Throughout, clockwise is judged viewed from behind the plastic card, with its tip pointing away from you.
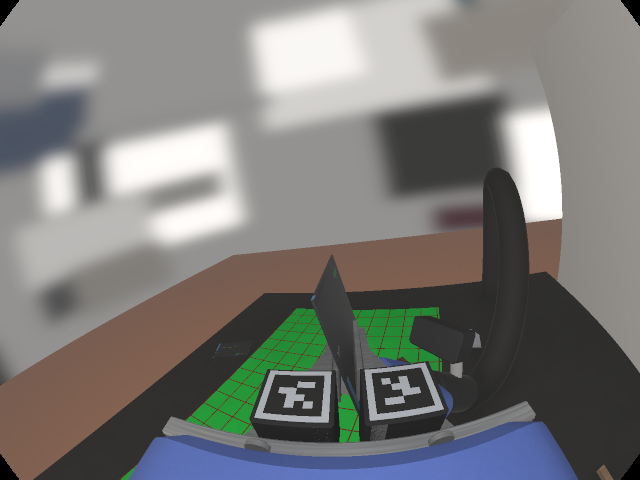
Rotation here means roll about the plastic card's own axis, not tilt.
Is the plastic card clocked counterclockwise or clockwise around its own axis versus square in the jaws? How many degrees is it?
15.9° counterclockwise
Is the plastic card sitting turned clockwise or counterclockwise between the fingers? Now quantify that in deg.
15.9° counterclockwise
